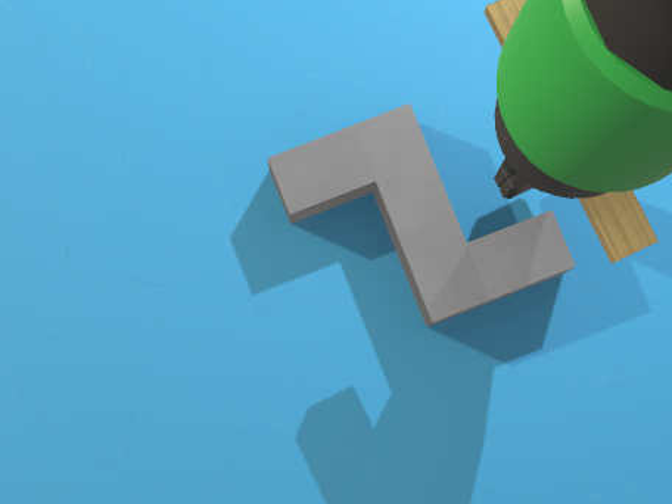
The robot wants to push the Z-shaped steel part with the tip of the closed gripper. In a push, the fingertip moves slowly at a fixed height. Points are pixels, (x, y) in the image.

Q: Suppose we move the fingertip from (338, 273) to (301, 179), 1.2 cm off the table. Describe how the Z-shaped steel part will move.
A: It slides, and turns clockwise by about 15° (seen from above).
